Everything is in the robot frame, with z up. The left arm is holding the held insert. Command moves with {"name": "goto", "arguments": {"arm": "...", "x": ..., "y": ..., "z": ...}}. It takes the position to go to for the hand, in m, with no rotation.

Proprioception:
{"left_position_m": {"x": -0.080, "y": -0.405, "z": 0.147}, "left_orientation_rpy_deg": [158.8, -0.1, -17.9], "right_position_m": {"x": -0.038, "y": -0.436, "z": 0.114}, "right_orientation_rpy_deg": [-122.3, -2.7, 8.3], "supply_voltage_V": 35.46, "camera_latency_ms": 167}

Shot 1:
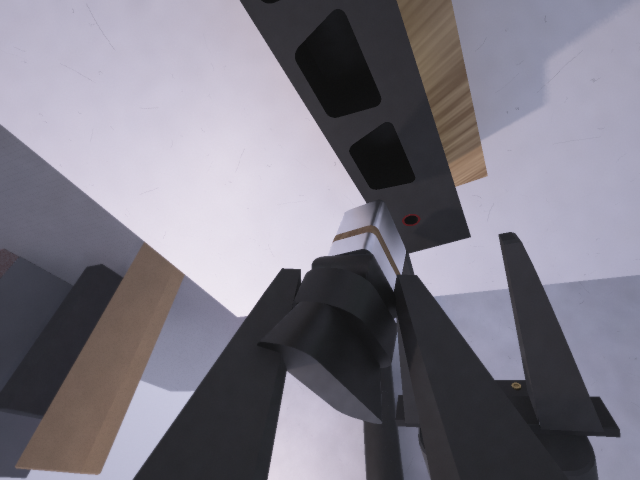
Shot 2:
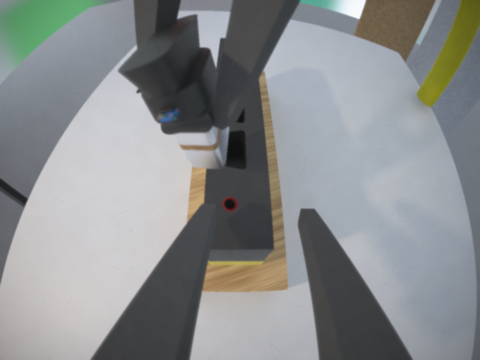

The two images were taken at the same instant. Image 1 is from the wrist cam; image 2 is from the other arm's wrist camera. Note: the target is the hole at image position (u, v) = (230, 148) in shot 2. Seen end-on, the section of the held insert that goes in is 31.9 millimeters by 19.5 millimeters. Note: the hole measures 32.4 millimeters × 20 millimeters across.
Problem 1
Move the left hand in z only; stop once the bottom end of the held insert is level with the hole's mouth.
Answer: {"name": "goto", "arguments": {"arm": "left", "x": -0.080, "y": -0.405, "z": 0.126}}
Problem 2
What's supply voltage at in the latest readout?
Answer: 35.46 V
